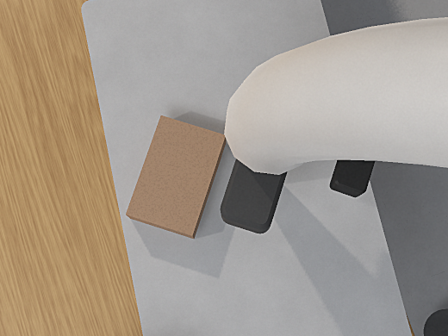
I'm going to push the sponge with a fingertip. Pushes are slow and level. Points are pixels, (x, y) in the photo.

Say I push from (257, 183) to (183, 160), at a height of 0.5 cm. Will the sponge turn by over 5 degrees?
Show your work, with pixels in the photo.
In the photo, it goes mostly left.
The center of mass is at (177, 177).
The push's line passes above the center of mass.
Pushing left, above the center of mass, turns it counterclockwise.
Answer: Yes
